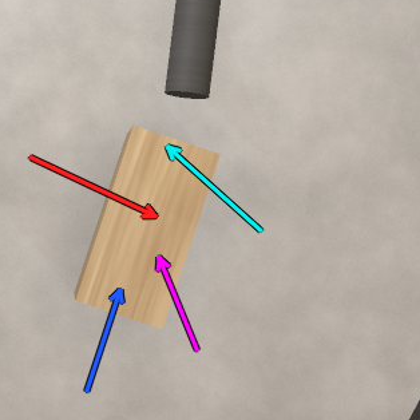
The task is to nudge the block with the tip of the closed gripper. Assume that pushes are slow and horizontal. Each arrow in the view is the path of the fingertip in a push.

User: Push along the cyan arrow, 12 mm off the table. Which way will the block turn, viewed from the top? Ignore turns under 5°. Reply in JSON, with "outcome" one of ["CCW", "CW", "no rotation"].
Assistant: {"outcome": "CCW"}
